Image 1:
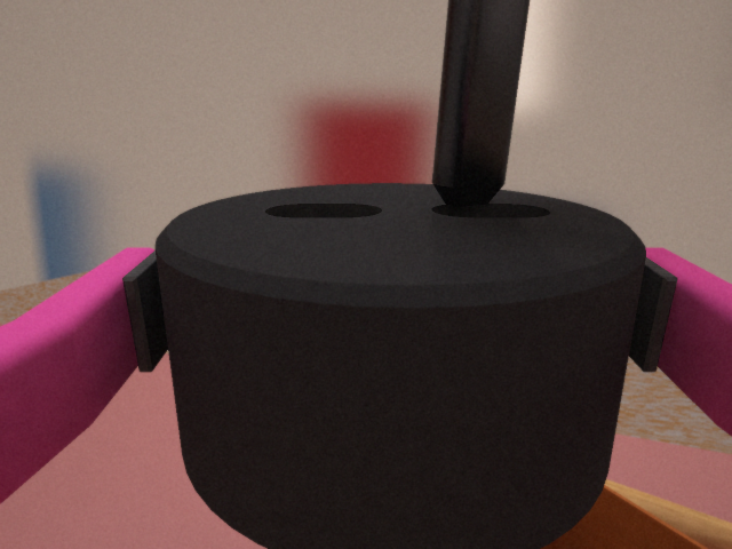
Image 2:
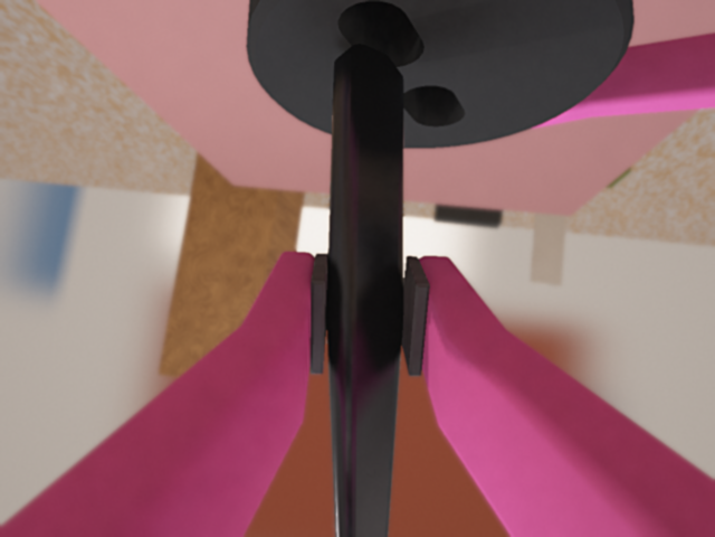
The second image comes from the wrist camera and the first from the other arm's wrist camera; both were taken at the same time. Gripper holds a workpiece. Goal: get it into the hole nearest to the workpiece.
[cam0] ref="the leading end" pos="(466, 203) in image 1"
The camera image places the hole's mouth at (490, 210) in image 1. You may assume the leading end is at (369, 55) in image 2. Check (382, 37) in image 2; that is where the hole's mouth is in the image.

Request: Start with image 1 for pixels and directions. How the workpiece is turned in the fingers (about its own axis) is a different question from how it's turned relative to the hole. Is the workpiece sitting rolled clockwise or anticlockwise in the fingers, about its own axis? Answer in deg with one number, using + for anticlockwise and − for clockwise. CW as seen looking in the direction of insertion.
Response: -31
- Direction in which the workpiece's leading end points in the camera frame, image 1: [-0.05, 0.94, 0.34]
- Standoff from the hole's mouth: 0.5 mm
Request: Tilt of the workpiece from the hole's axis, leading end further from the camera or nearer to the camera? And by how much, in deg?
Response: Further, 1 degree
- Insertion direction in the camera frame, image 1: [0.00, 0.95, 0.31]
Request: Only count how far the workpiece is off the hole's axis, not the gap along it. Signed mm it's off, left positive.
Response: 4.5 mm
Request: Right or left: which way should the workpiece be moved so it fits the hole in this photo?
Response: right
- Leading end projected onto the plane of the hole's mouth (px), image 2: (369, 53)
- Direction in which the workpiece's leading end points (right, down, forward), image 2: [0.02, -0.97, 0.23]
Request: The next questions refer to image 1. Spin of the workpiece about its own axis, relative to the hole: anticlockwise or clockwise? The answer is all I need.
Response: Anticlockwise
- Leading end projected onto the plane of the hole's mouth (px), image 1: (466, 205)
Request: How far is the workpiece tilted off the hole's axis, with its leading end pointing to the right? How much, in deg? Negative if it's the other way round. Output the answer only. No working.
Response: -3
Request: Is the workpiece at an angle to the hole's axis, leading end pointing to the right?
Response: No
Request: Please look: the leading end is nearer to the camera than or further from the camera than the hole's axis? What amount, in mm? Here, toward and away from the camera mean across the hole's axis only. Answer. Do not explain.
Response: Further, 3.7 mm
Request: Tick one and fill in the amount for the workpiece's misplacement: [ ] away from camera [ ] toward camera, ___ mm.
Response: Away from camera, 3.7 mm
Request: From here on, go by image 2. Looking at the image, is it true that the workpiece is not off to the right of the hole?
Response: Yes
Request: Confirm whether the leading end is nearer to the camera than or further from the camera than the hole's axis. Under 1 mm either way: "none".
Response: Further
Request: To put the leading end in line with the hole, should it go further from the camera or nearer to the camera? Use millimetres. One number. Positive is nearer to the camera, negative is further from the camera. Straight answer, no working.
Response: 5.3
